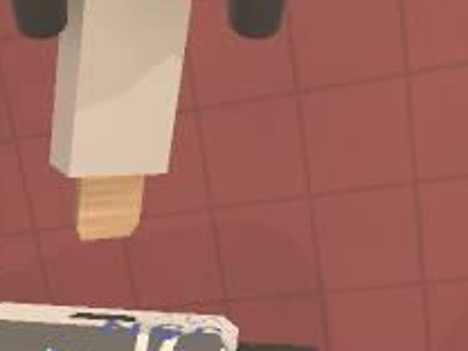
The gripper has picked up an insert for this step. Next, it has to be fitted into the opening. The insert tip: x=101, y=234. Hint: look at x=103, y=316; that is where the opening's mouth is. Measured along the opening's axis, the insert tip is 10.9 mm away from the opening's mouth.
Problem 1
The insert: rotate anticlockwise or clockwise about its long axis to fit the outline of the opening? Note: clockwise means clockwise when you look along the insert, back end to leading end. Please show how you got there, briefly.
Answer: Across its leading end, its midline runs from x=78, y=236 to x=124, y=233
Matched to the opening, that would run from x=76, y=230 to x=126, y=239
So it's rolled about 40° anticlockwise
Answer: Clockwise
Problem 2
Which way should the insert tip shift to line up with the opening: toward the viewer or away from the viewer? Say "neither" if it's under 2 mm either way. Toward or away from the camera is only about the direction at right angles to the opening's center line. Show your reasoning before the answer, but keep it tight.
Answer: Leading end at x=101, y=234, opening at x=103, y=316
Gap along the axis ≈ 10.9 mm
Pushed straight in, it lands at x=100, y=311
Its miss has a component of 5.2 px away from the viewer
Scale that way ≈ 1.6 px/mm
Offset = 5.2 / 1.6 = 3.2 mm
Answer: Toward
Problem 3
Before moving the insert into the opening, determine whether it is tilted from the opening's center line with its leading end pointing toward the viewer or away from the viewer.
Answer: Away
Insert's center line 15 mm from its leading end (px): x=113, y=127
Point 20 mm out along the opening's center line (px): x=106, y=169
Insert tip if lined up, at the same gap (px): x=105, y=238
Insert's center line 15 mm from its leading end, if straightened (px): x=103, y=123
